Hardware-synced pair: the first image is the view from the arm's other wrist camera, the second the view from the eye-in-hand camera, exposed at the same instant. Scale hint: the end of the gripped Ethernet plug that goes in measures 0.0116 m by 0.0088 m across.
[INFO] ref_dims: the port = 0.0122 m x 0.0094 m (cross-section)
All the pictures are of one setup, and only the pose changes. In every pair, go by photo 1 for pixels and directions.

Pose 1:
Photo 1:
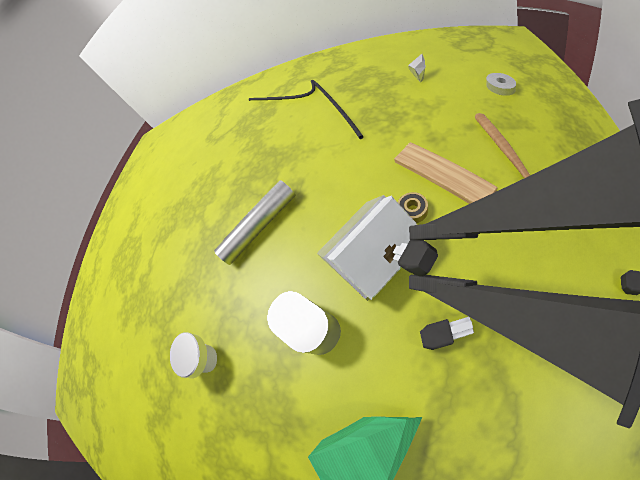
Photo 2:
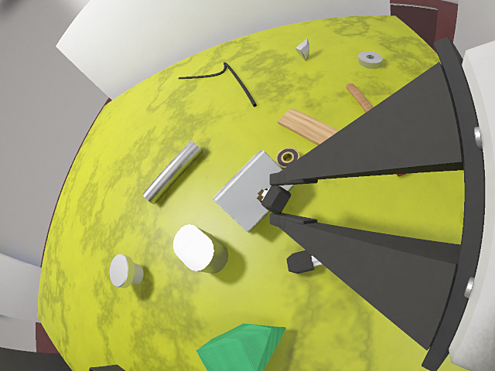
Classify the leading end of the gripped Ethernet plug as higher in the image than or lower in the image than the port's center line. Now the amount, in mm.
1 mm higher
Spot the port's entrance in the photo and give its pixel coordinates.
x=392, y=253

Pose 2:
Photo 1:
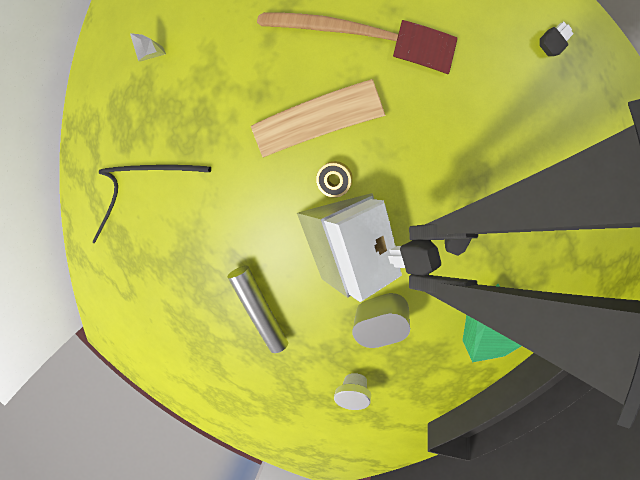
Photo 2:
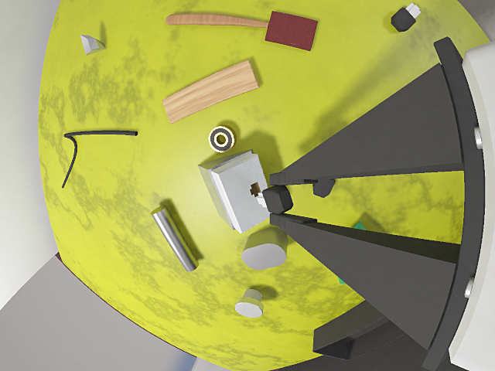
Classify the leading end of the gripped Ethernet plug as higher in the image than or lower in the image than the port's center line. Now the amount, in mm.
4 mm lower
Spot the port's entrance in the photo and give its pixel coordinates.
x=381, y=245
